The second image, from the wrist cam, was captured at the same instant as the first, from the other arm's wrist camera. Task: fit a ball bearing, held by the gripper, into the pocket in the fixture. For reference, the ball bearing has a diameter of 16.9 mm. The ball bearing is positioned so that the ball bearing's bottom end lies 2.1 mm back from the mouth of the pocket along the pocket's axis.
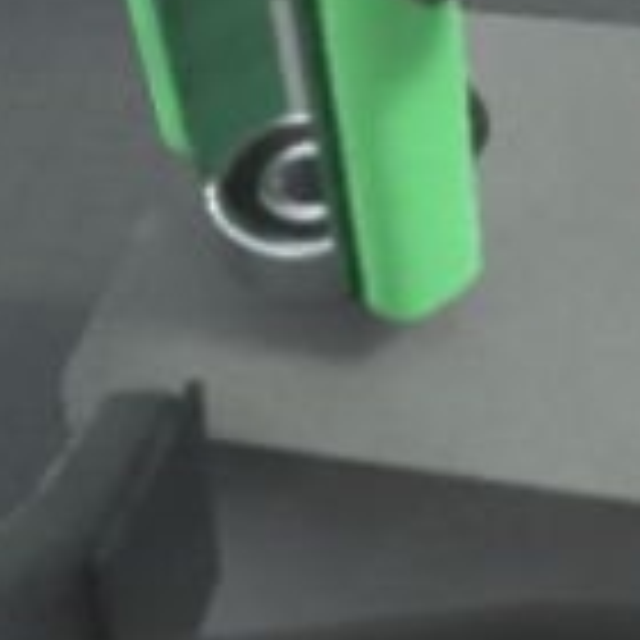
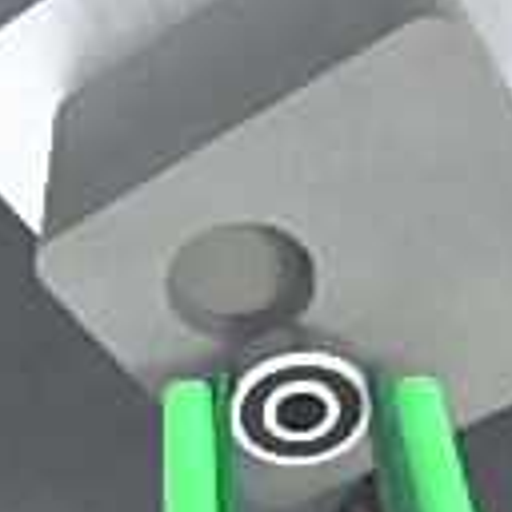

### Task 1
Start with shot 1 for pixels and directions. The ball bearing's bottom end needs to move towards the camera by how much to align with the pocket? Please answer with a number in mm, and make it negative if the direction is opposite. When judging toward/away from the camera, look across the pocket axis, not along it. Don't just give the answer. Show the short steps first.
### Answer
Shot 1: leading end at [321, 228], pocket at [392, 128]
Shot 2: leading end at [296, 383], pocket at [241, 284]
Let g be the gap along the axis, d the offset away from shot 1's camera, and s the offset to the right in shot 1
s ≈ -7.2 mm
In shot 1 it looks -7.4 mm out along the axis: 0.75 g + 0.66 d + 0.02 s = -7.4
In shot 2 it looks 12.6 mm out along the axis: 0.6 g - 0.52 d - 0.61 s = 12.6
Solving: g = 2.1 mm, d = -13.4 mm
Answer: -13.4
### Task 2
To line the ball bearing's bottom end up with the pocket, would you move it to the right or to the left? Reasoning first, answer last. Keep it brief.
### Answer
Leading end at [321, 228], pocket at [392, 128]
Gap along the axis ≈ 2.1 mm
Pushed straight in, it lands at [324, 246]
Its miss has a component of 84.2 px to the left
Scale that way ≈ 11.76 px/mm
Offset = 84.2 / 11.76 = 7.2 mm
Answer: Right
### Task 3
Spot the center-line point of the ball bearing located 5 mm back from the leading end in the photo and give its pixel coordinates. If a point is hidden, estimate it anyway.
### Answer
[316, 183]
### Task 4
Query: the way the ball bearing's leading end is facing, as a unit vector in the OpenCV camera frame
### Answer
[0.03, 0.75, 0.66]
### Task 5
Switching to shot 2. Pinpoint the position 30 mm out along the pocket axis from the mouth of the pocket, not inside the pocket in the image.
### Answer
[259, 470]
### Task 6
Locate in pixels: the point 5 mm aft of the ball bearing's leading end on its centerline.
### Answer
[300, 410]
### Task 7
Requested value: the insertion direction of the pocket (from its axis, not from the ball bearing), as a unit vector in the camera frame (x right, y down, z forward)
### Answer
[-0.02, -0.64, 0.76]
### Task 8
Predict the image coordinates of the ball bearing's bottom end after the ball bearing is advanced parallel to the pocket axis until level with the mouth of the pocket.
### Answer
[294, 372]
